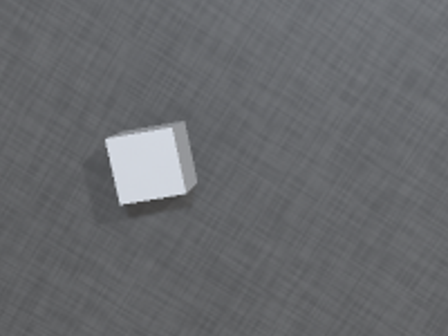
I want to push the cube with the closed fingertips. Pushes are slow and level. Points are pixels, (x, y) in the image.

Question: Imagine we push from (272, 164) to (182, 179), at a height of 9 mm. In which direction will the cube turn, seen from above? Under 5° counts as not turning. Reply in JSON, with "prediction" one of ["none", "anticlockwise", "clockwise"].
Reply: {"prediction": "clockwise"}
